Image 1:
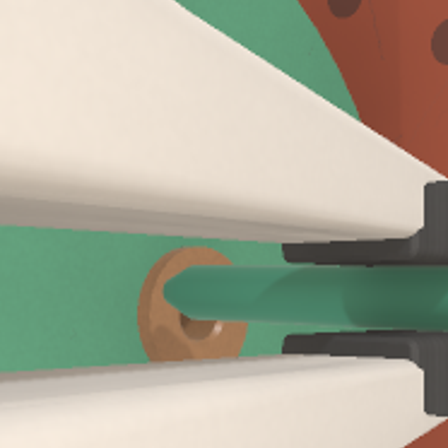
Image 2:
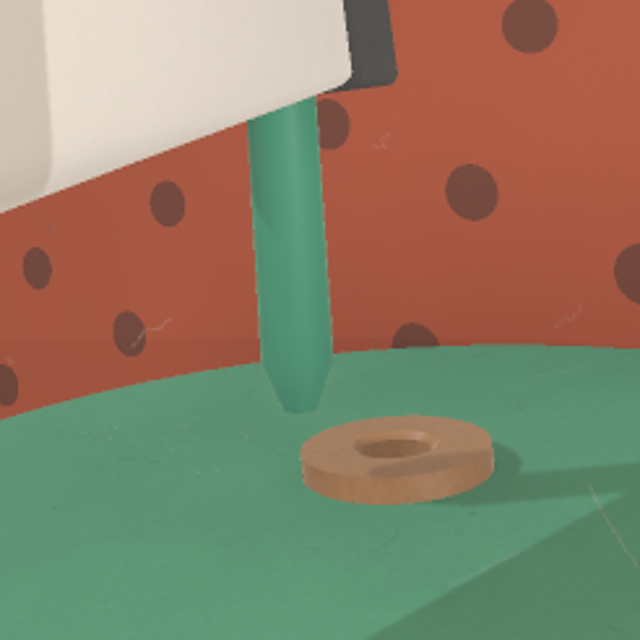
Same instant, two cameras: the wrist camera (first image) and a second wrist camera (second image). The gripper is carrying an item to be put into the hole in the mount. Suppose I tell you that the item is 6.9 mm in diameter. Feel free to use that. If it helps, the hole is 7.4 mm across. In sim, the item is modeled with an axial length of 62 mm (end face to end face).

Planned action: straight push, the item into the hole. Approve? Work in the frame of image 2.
No. Tilt the item's tail end 2° left, pivoting on its tip. Move the item 8.7 mm right and 8.1 mm away from the camera. Then slide it straight in.
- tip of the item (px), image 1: x=172, y=291
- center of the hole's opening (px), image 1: x=202, y=314
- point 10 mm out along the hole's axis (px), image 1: x=255, y=315
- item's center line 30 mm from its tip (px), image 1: x=371, y=297
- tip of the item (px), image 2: x=300, y=408
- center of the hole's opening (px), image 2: x=394, y=443
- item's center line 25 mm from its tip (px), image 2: x=283, y=140
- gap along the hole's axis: 6.3 mm
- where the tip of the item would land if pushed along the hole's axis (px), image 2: x=307, y=478
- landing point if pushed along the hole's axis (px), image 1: x=138, y=291
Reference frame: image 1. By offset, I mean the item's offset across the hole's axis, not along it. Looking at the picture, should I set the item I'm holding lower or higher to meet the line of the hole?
lower
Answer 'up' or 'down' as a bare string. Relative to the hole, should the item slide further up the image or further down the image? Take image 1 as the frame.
down
